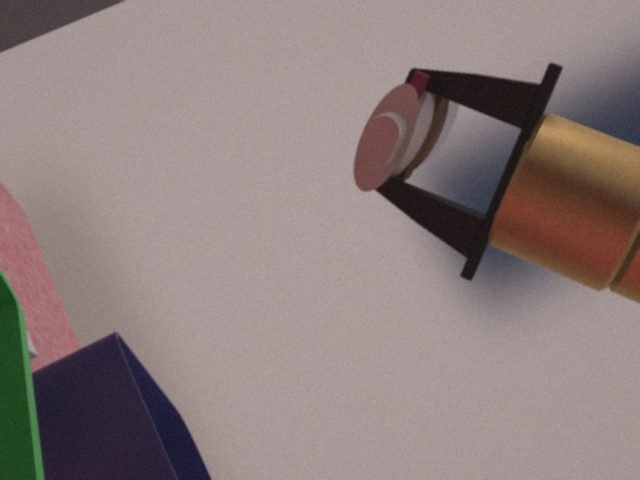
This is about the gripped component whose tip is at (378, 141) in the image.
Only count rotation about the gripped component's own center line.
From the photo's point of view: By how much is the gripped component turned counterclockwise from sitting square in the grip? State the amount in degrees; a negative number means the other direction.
-5
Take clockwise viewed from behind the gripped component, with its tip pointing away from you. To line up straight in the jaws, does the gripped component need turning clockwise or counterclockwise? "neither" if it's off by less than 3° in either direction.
Clockwise
